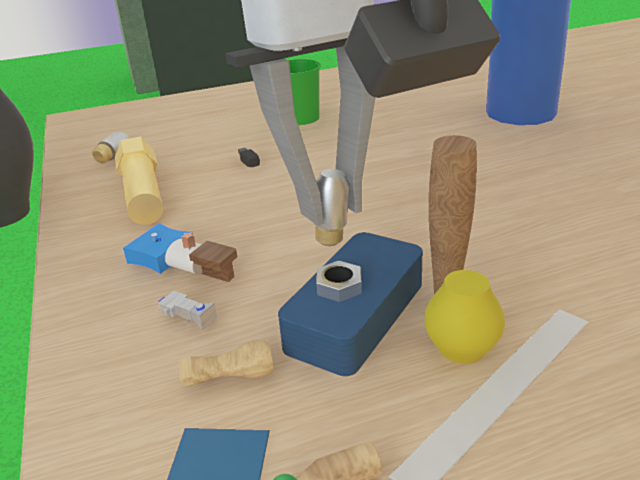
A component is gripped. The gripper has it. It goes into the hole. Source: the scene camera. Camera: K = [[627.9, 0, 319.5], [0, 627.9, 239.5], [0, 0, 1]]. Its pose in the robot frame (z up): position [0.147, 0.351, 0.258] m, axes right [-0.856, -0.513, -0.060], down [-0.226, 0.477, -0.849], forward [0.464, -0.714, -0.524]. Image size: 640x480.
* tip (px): [328, 241]
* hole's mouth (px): [338, 274]
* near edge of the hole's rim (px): [339, 282]
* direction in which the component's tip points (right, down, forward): [-0.05, 0.88, 0.48]
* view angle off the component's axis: 61 deg
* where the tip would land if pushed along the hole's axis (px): [329, 255]
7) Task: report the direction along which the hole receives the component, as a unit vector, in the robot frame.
[0.00, 0.00, -1.00]
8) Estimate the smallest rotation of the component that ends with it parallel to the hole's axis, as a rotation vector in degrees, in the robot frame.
[-6, 4, 0]
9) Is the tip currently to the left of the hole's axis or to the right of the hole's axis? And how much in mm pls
left, 5.1 mm
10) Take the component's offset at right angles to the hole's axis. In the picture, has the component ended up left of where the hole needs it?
Yes
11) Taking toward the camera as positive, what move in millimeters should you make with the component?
21.8 mm
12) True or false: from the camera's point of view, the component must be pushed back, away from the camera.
False
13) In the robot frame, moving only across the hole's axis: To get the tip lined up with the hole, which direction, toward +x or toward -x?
-x
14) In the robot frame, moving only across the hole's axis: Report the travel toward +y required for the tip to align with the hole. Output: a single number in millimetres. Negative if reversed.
15.9
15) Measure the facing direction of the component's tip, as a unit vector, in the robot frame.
[0.06, 0.10, -0.99]
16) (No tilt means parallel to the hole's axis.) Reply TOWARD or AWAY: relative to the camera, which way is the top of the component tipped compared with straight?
AWAY
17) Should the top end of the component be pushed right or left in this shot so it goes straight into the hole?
Left.
